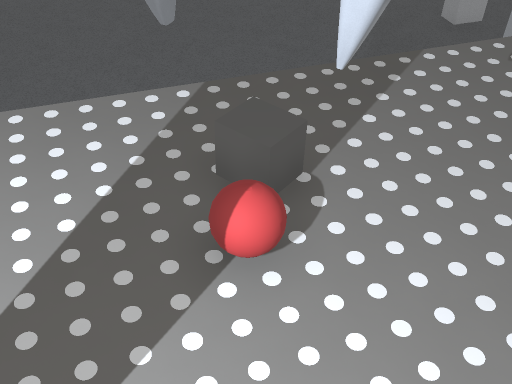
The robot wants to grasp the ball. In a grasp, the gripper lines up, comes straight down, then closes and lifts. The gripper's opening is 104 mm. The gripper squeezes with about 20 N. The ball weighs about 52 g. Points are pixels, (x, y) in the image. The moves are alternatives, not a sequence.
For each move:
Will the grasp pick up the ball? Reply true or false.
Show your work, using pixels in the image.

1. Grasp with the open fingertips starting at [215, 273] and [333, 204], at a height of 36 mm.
Way in: clear.
Between the pads: nothing. They close 2 mm to the side of it.
Answer: false

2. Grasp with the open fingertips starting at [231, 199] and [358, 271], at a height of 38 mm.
Way in: a finger hits the ball at [231, 186].
Answer: false
